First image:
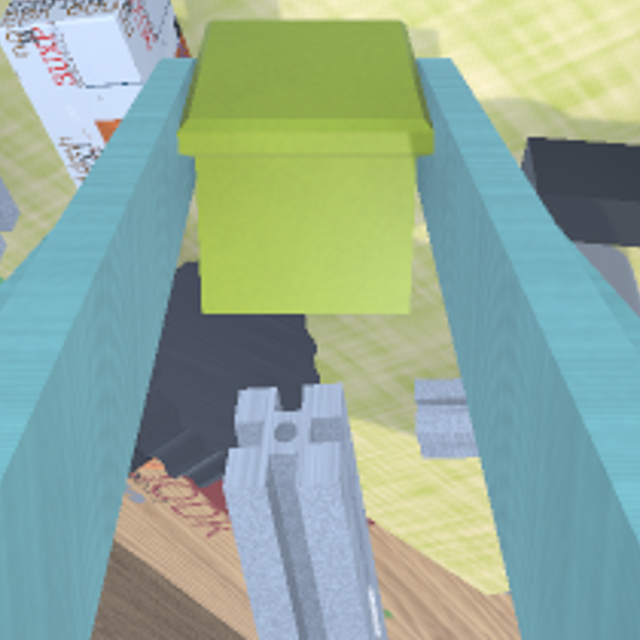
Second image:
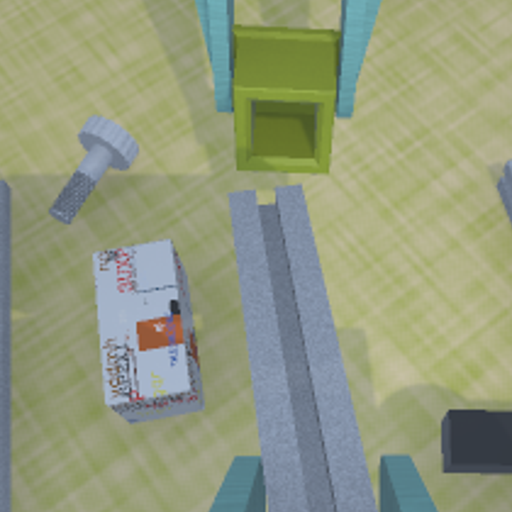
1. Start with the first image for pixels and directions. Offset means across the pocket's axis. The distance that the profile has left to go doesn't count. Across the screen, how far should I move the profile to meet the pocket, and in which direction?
3 mm to the right
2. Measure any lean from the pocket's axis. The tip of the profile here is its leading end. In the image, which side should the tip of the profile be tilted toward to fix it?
Right
